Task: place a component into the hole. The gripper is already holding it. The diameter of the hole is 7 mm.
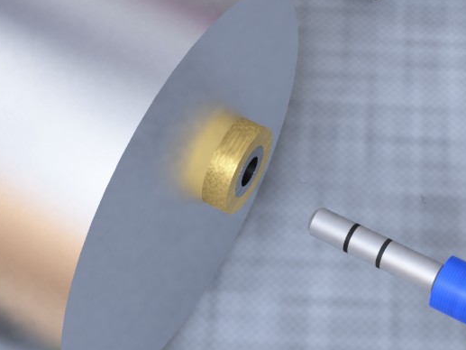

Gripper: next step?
Swing the component's tail end 7° to the far side, pivoting on its tip. Shift the component 3.3 mm toward the top of the picture and 1.5 mm to the far side. Then guide it straight in.

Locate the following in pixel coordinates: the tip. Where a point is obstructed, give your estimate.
(313, 219)

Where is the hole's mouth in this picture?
(249, 171)

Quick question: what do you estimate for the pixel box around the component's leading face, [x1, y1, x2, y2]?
[307, 209, 318, 229]

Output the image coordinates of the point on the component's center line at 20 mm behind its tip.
(398, 260)

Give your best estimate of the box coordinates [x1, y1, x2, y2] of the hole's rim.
[241, 156, 257, 186]

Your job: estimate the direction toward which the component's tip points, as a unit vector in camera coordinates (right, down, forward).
[-0.86, -0.37, 0.36]

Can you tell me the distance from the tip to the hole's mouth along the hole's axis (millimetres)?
17.4 mm

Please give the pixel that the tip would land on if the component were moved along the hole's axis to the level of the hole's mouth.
(240, 184)
